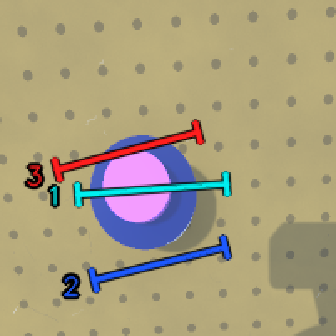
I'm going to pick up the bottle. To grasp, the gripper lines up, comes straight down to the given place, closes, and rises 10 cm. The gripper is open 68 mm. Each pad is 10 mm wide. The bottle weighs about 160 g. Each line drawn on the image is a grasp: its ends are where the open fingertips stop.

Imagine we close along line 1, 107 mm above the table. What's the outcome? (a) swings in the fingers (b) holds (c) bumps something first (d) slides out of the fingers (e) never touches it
b
